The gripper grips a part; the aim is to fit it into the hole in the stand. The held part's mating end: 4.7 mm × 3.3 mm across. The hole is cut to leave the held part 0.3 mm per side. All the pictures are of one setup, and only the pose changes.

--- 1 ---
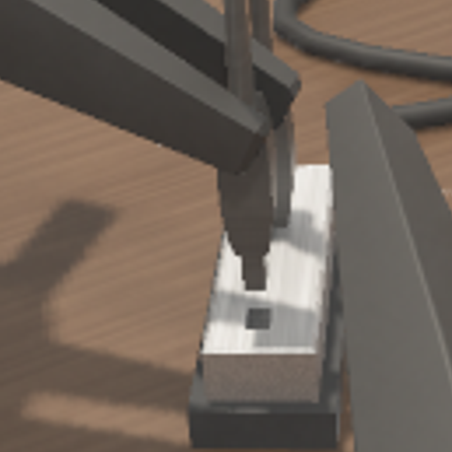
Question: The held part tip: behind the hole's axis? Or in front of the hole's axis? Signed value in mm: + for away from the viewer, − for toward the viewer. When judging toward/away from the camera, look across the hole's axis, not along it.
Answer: -0.3
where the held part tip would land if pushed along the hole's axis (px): (258, 320)
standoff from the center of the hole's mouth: 7.0 mm

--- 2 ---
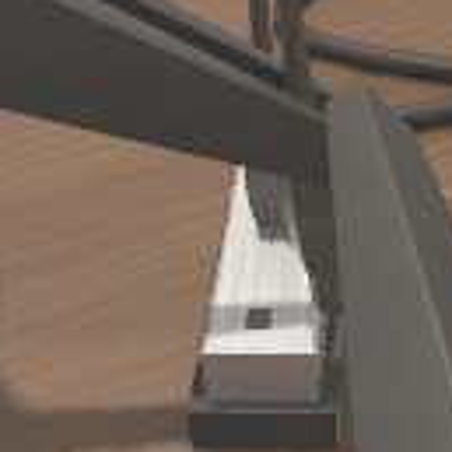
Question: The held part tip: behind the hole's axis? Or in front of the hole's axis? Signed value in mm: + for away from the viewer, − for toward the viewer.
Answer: -1.0
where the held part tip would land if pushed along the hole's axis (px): (325, 318)
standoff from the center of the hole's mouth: 2.9 mm

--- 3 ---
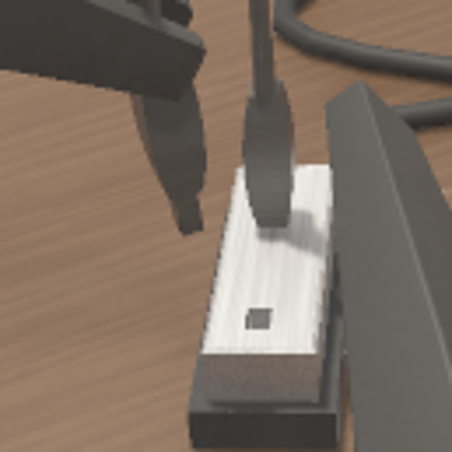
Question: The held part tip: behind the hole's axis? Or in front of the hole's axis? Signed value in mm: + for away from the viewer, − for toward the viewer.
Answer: -5.7
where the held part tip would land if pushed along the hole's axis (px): (202, 346)
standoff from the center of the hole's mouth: 21.8 mm

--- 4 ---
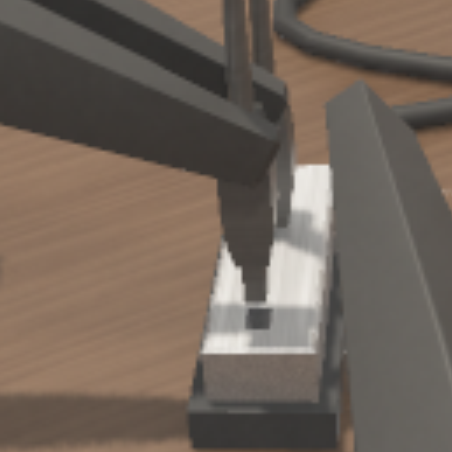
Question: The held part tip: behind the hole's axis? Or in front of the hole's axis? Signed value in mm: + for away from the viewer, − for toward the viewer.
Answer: 0.0
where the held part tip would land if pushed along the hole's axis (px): (258, 319)
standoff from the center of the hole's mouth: 4.7 mm
